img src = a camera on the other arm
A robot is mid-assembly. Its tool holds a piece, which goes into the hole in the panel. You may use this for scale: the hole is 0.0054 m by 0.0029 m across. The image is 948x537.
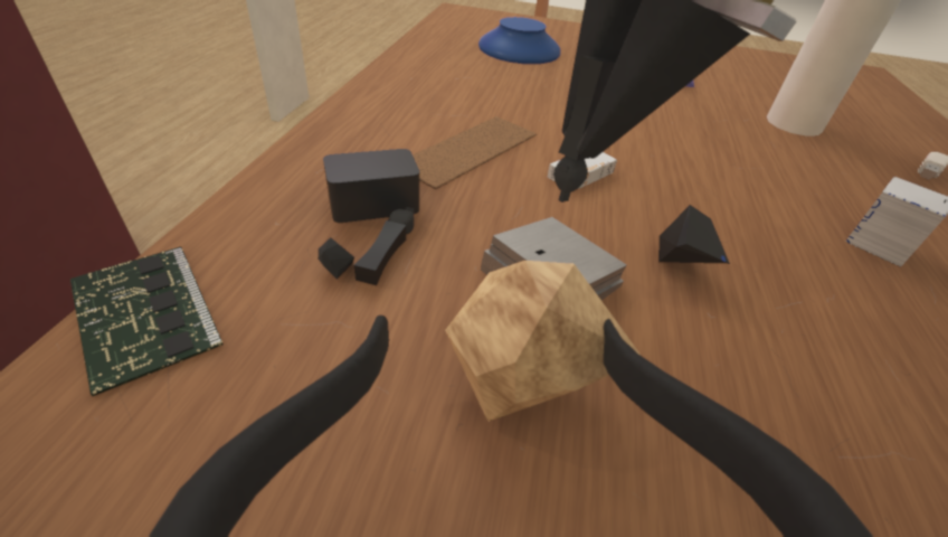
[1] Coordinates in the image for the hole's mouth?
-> [540, 252]

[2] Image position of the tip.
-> [563, 200]

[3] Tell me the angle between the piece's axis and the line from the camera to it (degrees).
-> 70

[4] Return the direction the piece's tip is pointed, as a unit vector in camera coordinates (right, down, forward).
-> [-0.15, 0.85, 0.50]

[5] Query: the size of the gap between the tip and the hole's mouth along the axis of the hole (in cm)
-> 2.88

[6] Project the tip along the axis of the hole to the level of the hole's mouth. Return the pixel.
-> [544, 254]

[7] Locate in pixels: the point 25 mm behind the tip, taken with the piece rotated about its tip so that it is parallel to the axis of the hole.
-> [582, 147]

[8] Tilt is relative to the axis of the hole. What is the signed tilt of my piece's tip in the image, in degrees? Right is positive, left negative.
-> 4°

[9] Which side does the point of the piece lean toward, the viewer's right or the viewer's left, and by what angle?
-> The viewer's right, 4°

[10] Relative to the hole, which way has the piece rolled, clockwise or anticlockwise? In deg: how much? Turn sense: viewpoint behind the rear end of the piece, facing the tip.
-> Can't tell exactly from this view: somewhere between 25 degrees clockwise and 22 degrees anticlockwise. I'd look again from closer, or from another side.

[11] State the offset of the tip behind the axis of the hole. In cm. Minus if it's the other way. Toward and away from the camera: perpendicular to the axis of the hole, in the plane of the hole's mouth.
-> -0.05

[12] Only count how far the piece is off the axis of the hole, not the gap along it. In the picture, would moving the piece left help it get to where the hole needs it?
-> Yes

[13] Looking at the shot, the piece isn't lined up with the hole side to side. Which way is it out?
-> Right

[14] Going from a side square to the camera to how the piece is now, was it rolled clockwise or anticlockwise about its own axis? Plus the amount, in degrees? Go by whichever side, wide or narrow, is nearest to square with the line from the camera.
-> Unclear from this view: probably between 66 degrees clockwise and 19 degrees clockwise. I'd look again from closer, or from another side.

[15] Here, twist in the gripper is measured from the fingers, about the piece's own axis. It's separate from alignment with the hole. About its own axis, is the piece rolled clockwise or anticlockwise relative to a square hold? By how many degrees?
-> Unclear from this view: probably between 14 degrees anticlockwise and 62 degrees anticlockwise. I'd look again from closer, or from another side.

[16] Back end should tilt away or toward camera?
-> toward

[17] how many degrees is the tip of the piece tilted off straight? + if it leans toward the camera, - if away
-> +3°
